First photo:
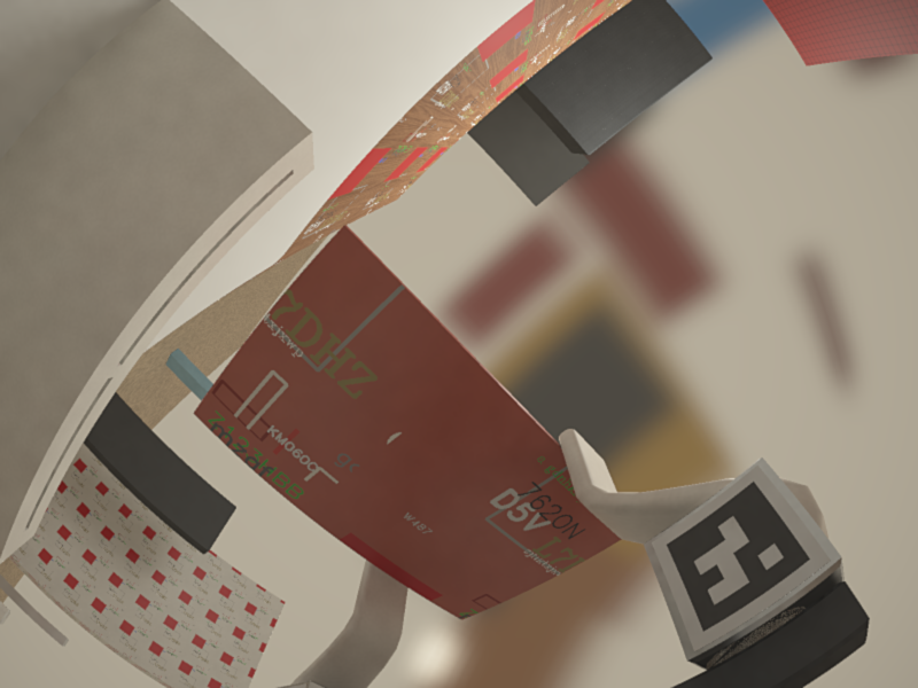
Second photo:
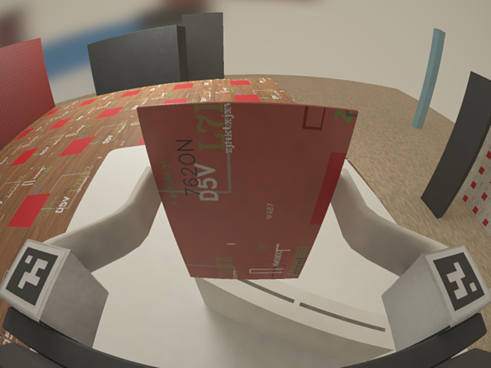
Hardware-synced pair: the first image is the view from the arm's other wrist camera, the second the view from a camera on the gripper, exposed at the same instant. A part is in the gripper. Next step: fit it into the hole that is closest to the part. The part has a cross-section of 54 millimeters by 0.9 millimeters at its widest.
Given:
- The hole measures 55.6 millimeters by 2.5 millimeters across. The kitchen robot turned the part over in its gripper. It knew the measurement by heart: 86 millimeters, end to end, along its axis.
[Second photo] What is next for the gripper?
Twist the part 27 deg clockwise, as seen from its tail end. Shift the part 3.0 mm right and 6.8 mm farther from the camera. Then push it straight in.
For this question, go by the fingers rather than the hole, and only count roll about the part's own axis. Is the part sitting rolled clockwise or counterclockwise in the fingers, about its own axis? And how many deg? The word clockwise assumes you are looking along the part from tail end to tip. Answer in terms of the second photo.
0 deg
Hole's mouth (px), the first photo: x=197, y=266
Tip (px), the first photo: x=252, y=332
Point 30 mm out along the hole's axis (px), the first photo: x=298, y=368
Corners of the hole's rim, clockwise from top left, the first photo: x=292, y=169, x=293, y=173, x=121, y=365, x=116, y=366
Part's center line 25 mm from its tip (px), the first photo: x=348, y=426
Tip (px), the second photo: x=244, y=278
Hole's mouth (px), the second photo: x=249, y=283
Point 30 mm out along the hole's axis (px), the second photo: x=251, y=256
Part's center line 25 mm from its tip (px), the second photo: x=245, y=253
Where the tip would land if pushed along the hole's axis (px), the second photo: x=244, y=293
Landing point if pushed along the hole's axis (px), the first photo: x=185, y=262
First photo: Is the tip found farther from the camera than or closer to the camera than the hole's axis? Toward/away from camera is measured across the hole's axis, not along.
Closer
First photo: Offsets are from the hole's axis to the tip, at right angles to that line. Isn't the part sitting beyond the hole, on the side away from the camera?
No
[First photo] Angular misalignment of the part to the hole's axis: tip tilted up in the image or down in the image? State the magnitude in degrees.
1 deg up
